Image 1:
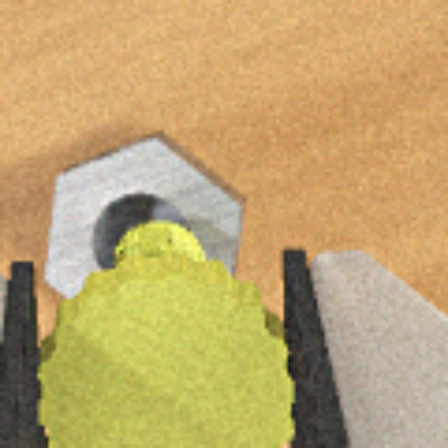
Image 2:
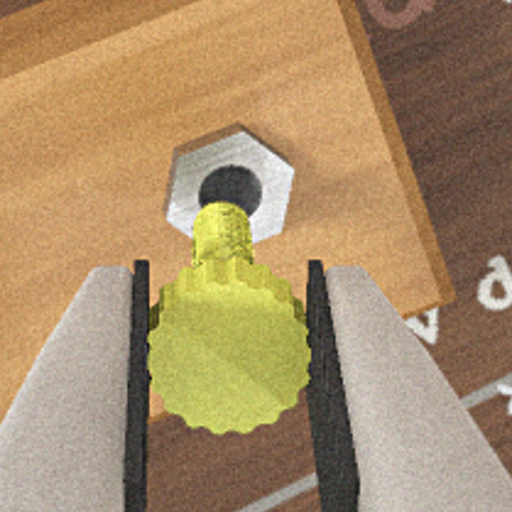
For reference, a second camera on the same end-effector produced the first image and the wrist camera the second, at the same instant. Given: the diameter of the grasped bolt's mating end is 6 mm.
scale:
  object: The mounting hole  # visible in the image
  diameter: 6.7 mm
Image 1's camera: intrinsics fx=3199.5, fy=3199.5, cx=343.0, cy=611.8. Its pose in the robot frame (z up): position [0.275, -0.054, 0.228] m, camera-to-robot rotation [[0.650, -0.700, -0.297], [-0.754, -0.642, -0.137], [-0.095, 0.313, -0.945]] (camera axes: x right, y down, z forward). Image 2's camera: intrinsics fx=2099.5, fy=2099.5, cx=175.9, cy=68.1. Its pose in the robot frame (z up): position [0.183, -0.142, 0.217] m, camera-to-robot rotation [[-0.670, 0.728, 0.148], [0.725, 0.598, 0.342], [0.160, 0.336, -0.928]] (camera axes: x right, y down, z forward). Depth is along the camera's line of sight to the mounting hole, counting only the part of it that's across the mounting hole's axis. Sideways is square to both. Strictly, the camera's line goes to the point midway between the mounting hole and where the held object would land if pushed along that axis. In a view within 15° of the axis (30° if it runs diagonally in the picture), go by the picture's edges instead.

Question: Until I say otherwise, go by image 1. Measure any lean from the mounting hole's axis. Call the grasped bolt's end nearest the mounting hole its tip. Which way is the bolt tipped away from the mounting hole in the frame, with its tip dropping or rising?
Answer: rising
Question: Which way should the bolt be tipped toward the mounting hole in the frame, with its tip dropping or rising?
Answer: dropping
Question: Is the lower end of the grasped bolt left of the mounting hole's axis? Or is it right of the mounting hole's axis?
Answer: right
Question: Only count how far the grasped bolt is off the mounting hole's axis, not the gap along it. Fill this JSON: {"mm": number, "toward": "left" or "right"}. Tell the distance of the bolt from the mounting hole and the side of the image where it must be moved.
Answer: {"mm": 2.4, "toward": "left"}
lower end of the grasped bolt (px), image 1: (159, 265)
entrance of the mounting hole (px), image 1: (142, 243)
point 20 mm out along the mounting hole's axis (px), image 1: (90, 311)
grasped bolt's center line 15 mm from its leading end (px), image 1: (163, 328)
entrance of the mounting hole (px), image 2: (230, 195)
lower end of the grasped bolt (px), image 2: (221, 228)
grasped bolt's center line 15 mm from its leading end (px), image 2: (224, 289)
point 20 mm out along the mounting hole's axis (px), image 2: (269, 278)
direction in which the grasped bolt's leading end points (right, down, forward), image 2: [0.00, -0.30, 0.95]
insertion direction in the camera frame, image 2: [-0.16, -0.34, 0.93]
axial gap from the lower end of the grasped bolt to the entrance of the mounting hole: 7.8 mm
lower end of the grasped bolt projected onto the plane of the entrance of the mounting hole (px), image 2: (207, 197)
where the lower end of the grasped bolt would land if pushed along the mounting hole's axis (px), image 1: (177, 240)
